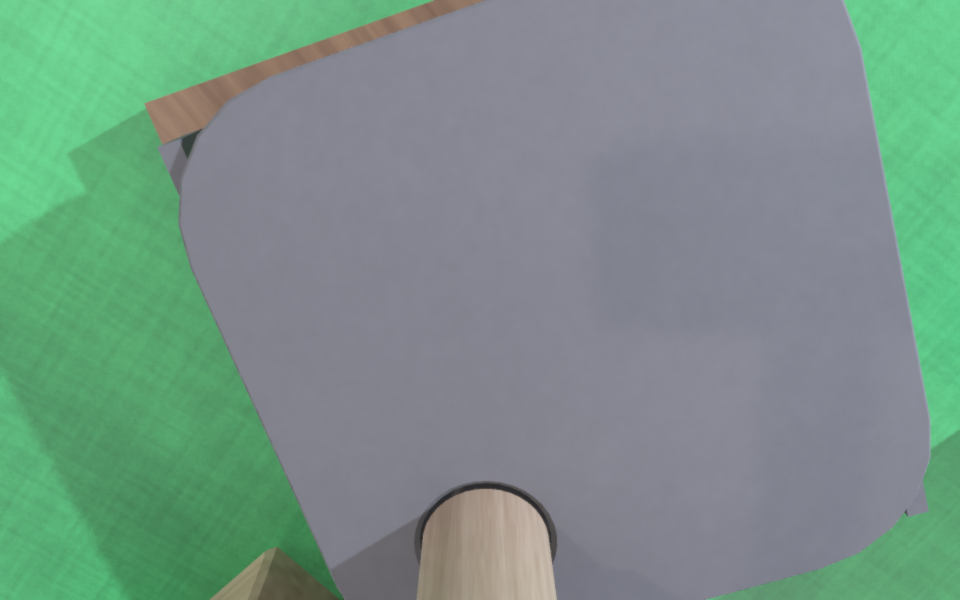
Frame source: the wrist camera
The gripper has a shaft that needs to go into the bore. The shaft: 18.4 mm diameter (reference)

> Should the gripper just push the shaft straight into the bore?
Yes. It's lined up and straight, so guide it straight in.
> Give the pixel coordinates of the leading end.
(485, 544)
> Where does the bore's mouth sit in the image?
(485, 543)
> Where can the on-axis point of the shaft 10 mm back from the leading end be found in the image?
(486, 587)
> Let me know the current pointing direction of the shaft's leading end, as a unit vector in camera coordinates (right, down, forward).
[0.00, -0.32, 0.95]
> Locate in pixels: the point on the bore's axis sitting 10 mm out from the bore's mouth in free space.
(486, 587)
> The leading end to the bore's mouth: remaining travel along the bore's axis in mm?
0 mm
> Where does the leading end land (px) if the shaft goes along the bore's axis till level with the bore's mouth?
(485, 543)
